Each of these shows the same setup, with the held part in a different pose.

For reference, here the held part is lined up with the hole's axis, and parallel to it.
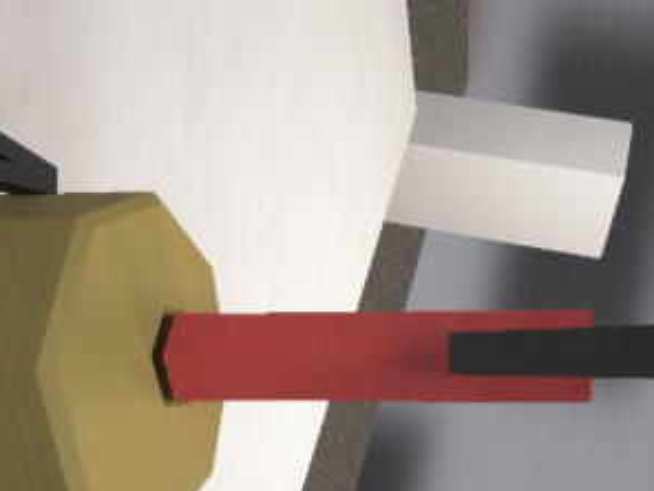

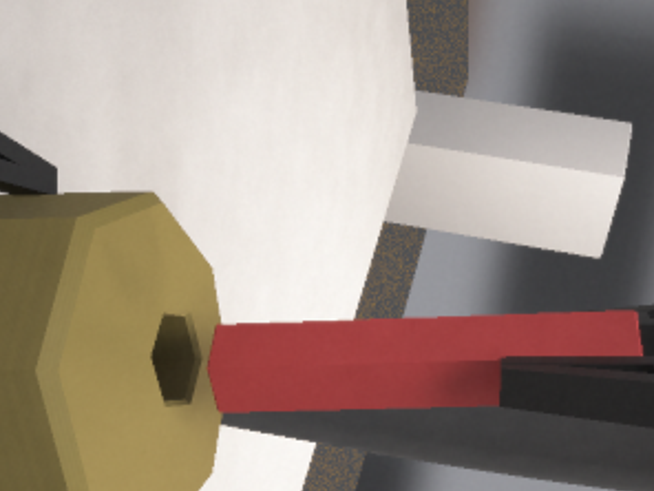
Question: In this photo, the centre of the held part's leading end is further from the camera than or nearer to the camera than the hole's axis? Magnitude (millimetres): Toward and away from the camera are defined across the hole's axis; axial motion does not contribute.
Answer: Nearer, 0.3 mm
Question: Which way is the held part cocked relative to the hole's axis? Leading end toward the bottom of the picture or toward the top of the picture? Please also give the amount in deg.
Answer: Down, 1.6 degrees
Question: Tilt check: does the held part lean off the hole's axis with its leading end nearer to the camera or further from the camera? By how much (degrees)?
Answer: Nearer, 1.3 degrees
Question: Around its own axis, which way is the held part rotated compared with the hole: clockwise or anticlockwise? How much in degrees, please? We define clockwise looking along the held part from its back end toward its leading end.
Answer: Clockwise, 0.1 degrees
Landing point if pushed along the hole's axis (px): x=177, y=368

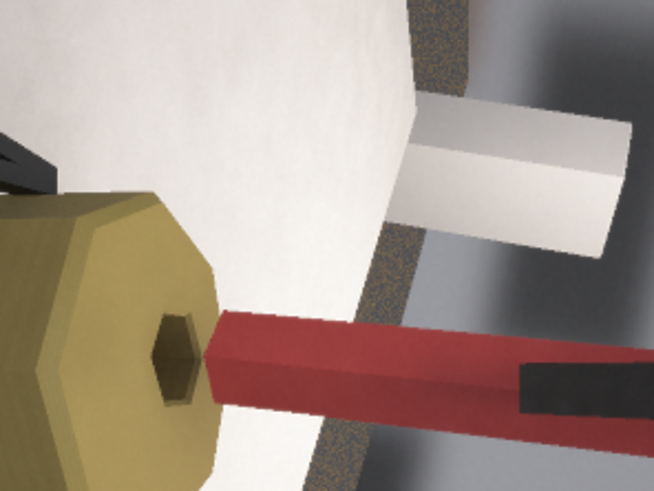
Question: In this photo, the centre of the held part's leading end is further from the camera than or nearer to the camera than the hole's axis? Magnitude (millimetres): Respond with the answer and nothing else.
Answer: Nearer, 7.6 mm
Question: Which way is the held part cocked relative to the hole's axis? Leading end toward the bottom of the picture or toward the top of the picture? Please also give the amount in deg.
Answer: Up, 5.7 degrees
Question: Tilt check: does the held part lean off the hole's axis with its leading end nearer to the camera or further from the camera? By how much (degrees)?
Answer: Further, 7.6 degrees
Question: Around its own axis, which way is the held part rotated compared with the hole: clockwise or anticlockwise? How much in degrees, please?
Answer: Clockwise, 0.1 degrees
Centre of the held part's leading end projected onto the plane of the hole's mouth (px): x=157, y=357

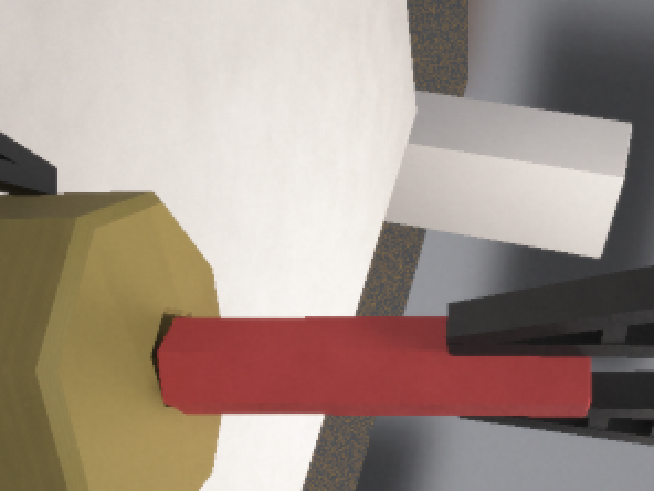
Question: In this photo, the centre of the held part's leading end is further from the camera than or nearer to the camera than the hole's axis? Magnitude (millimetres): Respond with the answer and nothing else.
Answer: Nearer, 1.4 mm
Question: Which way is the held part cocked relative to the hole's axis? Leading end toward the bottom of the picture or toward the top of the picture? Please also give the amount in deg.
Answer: 0.0 degrees
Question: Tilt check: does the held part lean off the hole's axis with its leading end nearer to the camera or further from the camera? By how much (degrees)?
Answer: 0.0 degrees
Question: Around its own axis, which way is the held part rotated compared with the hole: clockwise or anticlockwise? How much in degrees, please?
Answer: Clockwise, 16.8 degrees
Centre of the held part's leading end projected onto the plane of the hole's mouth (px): x=174, y=366

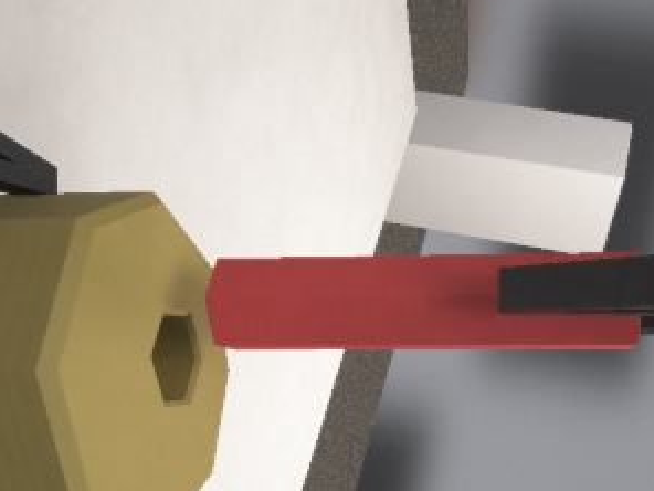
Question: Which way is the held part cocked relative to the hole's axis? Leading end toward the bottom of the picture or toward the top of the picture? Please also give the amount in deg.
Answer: 0.0 degrees
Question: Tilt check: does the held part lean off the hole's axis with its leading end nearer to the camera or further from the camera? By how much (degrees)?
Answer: 0.0 degrees
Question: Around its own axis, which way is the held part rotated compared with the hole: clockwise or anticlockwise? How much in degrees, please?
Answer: Clockwise, 3.0 degrees
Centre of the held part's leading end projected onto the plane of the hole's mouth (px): x=177, y=305

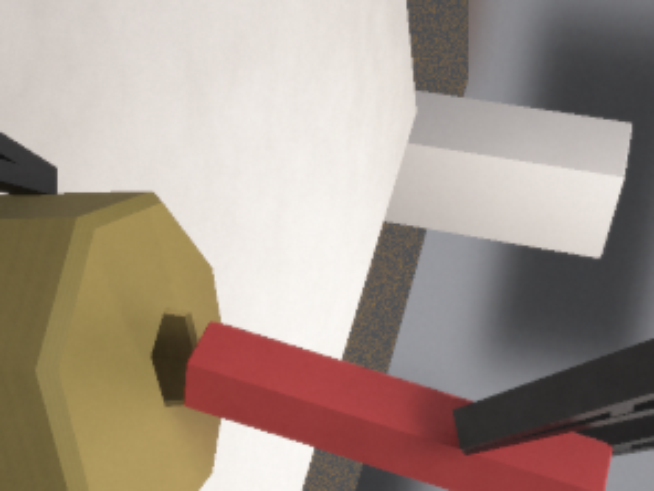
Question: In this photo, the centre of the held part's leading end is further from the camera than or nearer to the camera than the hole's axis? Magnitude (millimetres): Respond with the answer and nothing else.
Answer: Nearer, 2.0 mm
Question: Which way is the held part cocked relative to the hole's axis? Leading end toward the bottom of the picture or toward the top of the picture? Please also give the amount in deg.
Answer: Up, 17.3 degrees
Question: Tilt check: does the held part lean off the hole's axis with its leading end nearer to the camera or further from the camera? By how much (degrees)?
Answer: Nearer, 3.2 degrees
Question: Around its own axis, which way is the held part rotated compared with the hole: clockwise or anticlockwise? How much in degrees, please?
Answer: Clockwise, 0.8 degrees
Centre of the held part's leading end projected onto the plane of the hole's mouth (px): x=173, y=363

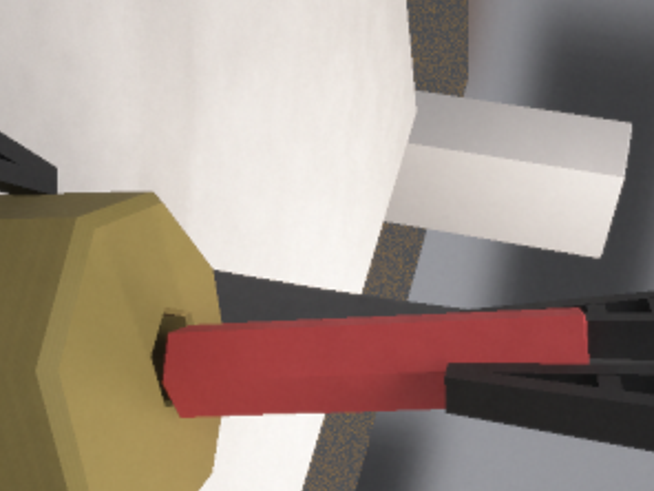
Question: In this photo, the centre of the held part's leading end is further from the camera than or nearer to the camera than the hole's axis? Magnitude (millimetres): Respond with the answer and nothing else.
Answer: Further, 0.9 mm
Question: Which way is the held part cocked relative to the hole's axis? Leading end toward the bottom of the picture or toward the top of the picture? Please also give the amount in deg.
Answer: Down, 2.1 degrees
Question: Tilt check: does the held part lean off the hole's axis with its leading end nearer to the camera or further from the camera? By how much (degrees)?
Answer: Nearer, 0.4 degrees
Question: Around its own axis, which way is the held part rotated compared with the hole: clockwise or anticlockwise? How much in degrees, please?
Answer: Anticlockwise, 12.8 degrees
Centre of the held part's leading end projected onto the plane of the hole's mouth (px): x=180, y=370

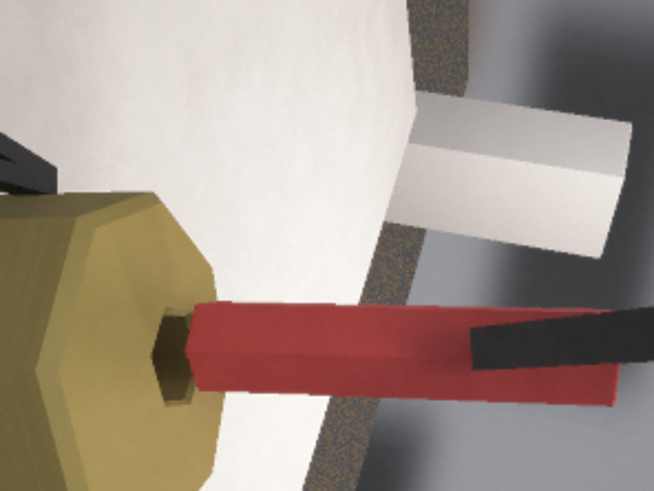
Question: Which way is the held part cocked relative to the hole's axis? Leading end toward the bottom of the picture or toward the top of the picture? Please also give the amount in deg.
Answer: Up, 1.8 degrees
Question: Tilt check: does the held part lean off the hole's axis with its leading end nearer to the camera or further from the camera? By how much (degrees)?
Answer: Further, 1.7 degrees
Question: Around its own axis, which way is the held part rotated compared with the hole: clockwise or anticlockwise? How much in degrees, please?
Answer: Anticlockwise, 8.2 degrees
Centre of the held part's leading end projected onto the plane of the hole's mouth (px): x=178, y=345
